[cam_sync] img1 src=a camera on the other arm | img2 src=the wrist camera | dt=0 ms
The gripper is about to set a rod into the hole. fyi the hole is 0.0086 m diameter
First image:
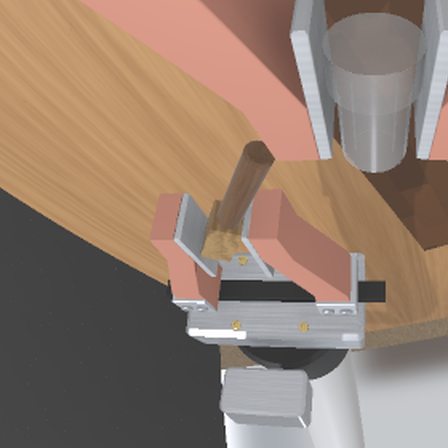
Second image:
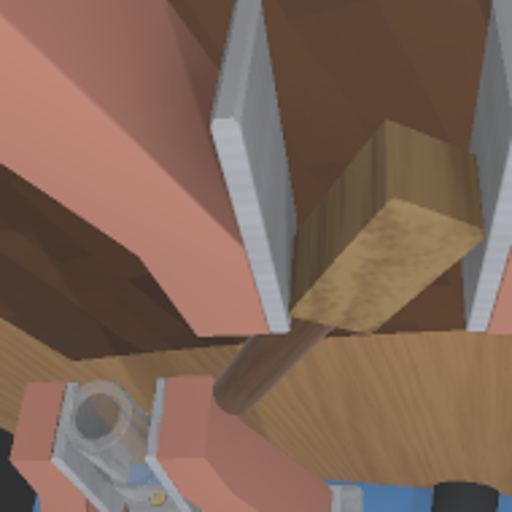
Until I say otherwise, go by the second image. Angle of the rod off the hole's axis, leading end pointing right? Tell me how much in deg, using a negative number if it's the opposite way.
-29
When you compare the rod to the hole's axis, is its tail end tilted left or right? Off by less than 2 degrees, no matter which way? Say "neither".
Right
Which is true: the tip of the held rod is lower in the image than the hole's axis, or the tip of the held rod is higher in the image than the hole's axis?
Higher
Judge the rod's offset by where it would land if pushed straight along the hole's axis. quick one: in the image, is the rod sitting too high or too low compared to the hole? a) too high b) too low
a
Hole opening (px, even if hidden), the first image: (374, 146)
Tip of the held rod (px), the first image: (260, 152)
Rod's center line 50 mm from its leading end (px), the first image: (222, 232)
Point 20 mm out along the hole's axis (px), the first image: (374, 193)
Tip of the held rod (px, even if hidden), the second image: (233, 395)
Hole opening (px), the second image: (95, 414)
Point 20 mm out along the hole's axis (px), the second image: (49, 368)
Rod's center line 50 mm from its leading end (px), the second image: (375, 239)
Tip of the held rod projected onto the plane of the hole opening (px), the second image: (237, 402)
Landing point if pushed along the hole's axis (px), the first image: (257, 144)
